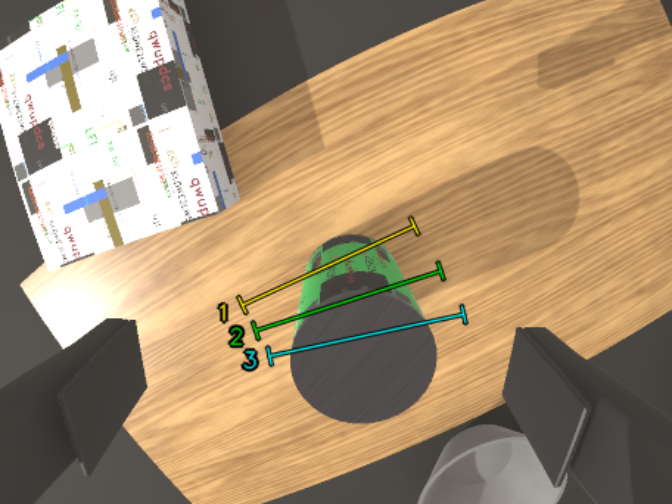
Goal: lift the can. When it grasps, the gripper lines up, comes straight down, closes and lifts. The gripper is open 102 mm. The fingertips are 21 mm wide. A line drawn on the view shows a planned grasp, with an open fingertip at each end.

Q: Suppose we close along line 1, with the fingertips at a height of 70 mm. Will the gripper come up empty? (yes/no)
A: yes
